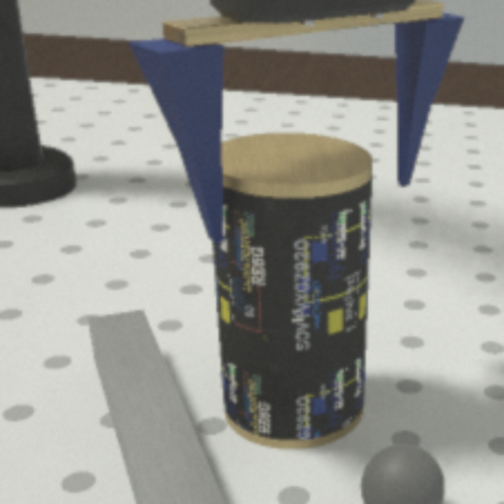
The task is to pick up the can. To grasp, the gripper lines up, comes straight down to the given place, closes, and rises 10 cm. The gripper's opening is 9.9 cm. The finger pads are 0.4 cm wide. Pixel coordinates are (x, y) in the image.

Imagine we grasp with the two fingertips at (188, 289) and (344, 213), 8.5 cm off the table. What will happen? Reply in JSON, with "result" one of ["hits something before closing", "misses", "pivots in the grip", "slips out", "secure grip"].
{"result": "secure grip"}
